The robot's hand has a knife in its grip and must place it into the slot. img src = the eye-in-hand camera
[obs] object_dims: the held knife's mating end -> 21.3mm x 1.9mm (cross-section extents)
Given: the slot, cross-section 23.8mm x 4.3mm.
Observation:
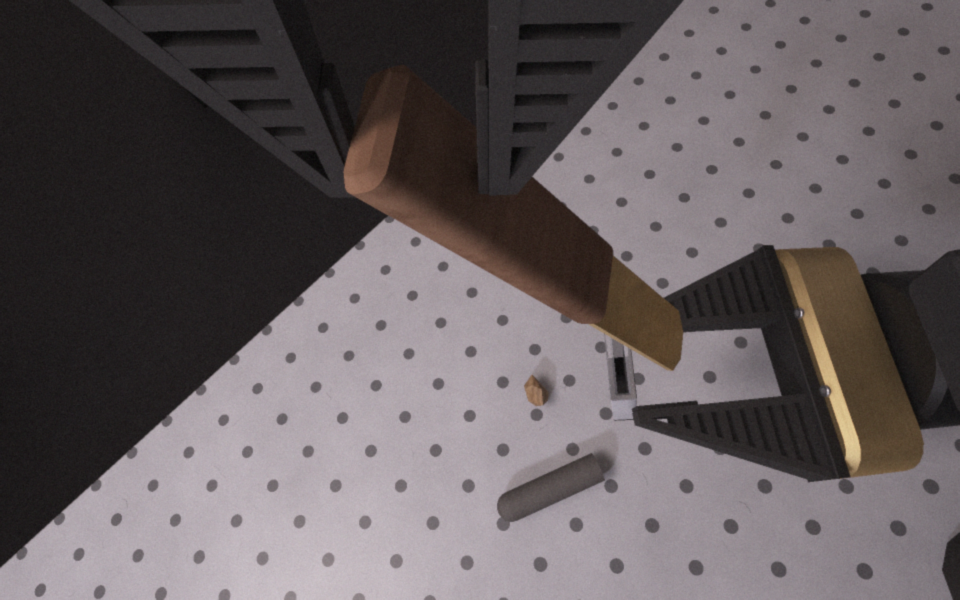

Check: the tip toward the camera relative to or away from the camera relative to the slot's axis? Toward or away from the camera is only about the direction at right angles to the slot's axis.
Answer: away

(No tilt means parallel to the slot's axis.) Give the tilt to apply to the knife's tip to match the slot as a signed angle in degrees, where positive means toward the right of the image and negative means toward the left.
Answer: -22°

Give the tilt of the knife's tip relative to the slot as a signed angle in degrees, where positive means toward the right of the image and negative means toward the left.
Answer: +22°

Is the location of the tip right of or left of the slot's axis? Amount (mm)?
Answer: 20.9 mm right

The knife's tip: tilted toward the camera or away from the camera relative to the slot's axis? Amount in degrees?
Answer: 5° away

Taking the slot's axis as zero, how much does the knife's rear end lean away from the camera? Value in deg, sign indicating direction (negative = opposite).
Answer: -5

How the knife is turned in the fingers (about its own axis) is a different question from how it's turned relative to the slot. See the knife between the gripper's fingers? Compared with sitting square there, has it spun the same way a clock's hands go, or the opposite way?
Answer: It has spun the same way as a clock's hands, by 13°.

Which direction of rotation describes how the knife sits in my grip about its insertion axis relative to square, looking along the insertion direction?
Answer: Clockwise

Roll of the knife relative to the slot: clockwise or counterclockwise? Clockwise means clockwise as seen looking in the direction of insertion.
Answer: clockwise

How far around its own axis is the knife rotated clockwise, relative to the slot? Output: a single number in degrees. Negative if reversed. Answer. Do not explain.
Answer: 14
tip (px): [680, 345]
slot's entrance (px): [619, 362]
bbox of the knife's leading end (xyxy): [678, 332, 683, 358]
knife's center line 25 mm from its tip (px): [655, 328]
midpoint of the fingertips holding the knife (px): [423, 183]
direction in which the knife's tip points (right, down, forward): [0.59, 0.29, 0.75]

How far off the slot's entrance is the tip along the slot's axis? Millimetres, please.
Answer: Unclear from nearly end-on: probably 0 to 21 mm. A side view would settle it.
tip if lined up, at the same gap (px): [619, 351]
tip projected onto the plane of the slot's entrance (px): [677, 357]
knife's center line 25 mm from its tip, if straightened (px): [687, 323]
